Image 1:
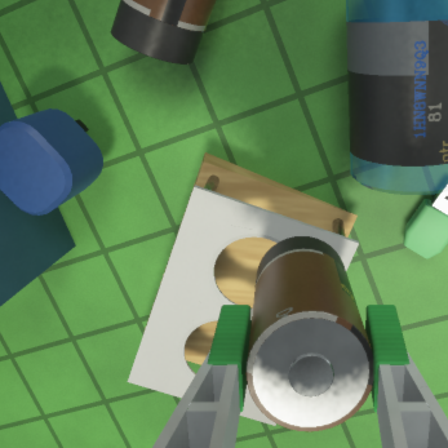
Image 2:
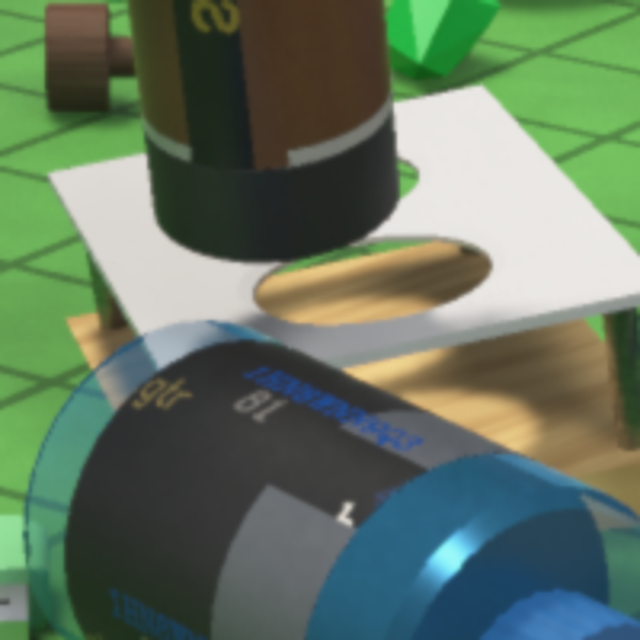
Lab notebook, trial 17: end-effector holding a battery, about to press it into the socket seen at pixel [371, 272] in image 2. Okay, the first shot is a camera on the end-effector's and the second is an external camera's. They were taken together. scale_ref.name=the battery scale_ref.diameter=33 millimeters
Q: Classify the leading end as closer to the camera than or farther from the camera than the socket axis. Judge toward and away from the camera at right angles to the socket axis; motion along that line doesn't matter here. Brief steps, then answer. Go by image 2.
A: Image 2: leading end at (277, 201), socket at (371, 272)
Image 1: leading end at (301, 279), socket at (254, 275)
Let g be the gap along the axis, d the offset away from image 2's camera, and s the offset to the right in image 2
s ≈ -11.2 mm
In image 2 it looks 10.9 mm out along the axis: 0.94 g + 0.34 d = 10.9
In image 1 it looks -1.3 mm out along the axis: 0.54 g + 0.79 d - 0.3 s = -1.3
Solving: g = 18.2 mm, d = -18.4 mm
Answer: Closer
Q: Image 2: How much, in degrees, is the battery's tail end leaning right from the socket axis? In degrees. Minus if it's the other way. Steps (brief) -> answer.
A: Leading end at (277, 201)
20 mm back along its center line: (263, 67)
If it were straight, that would be at (255, 57)
The difference has a component of 6.6 px right
At about 7.67 px/mm, that's 6.6 / 7.67 = 0.9 mm
Its tail end leans asin(0.9 / 20) = 3° that way, so its leading end points left
Answer: 3
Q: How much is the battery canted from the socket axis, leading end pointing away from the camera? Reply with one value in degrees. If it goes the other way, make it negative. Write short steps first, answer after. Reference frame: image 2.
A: If it were straight, the battery would be seen about 71° from end-on
It's seen about 61° from end-on
Its tail end leans 71 - 61 = 10° closer to the camera, so its leading end points farther from the camera
Answer: 10
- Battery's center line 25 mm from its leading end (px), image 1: (304, 309)
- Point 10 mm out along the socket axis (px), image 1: (252, 289)
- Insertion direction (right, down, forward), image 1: [0.00, -0.31, 0.95]
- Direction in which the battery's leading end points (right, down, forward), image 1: [-0.06, -0.13, 0.99]
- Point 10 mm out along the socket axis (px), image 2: (361, 204)
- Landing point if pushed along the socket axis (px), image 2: (297, 331)
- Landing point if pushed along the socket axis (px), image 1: (301, 253)
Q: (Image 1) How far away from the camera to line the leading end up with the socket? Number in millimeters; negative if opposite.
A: 12.0
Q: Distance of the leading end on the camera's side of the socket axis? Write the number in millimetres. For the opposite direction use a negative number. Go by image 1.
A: 12.0
